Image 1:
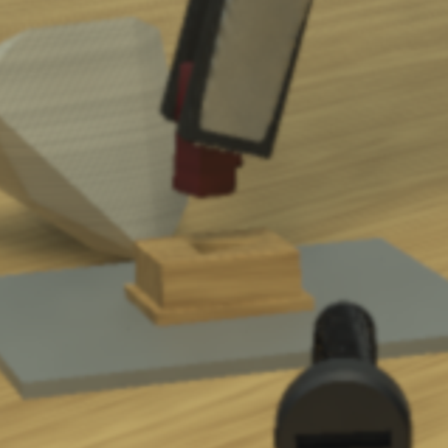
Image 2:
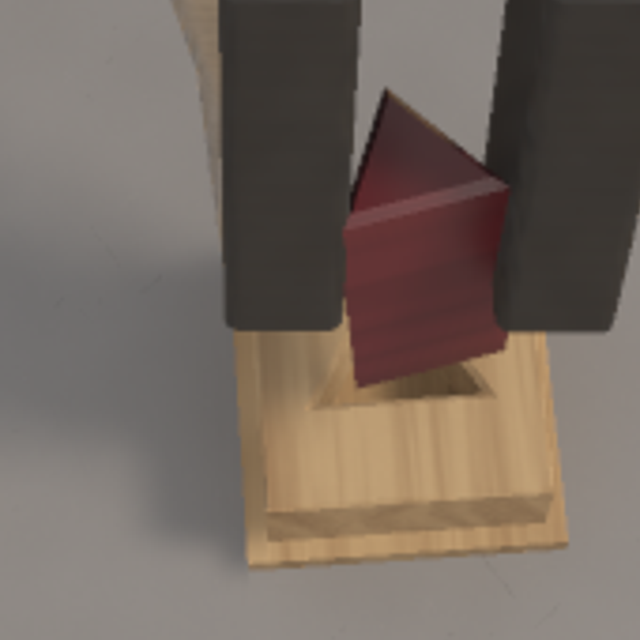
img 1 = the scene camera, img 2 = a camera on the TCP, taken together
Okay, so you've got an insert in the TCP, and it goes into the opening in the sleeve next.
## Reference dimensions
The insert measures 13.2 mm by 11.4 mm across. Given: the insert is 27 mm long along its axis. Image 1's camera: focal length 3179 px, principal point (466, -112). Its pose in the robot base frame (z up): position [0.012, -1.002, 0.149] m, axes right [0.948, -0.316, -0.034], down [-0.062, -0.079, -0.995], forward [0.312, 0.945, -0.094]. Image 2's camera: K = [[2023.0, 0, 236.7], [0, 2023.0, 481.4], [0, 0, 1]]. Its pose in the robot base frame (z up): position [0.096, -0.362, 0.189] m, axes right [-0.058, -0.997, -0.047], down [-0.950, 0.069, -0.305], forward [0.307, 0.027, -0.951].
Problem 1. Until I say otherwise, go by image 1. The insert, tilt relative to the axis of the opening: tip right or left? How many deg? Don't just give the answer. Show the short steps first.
Tip at (201, 195)
10 mm back along its center line: (204, 147)
If it were straight, that would be at (199, 148)
The difference has a component of 5.0 px right
At about 4.9 px/mm, that's 5.0 / 4.9 = 1.0 mm
Its tail end leans asin(1.0 / 10) = 6° that way, so its tip points left
So: left, 6°
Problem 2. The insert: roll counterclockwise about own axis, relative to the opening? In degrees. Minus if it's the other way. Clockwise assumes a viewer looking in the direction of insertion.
10
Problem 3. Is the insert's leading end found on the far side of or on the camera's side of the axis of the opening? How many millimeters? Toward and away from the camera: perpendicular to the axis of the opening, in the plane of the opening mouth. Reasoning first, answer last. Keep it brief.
Image 1: tip at (201, 195), opening at (215, 244)
Image 2: tip at (419, 336), opening at (396, 351)
Let g be the gap along the axis, d the offset away from image 1's camera, and s the offset to the right in image 1
s ≈ -2.5 mm
In image 1 it looks 10.1 mm out along the axis: 0.98 g + 0.2 d = 10.1
In image 2 it looks 1.9 mm across the axis (right is positive): -1.0 d + 0.08 s = 1.9
Solving: g = 10.7 mm, d = -2.1 mm
So: camera's side, 2.1 mm
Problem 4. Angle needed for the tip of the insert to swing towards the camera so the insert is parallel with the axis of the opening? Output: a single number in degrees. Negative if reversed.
-5
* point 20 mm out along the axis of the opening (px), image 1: (211, 149)
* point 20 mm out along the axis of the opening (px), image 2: (403, 262)
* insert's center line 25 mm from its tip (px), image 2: (411, 177)
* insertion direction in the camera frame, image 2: [0.05, 0.30, 0.95]
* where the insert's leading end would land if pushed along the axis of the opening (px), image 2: (415, 380)
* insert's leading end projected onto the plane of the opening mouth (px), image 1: (203, 247)
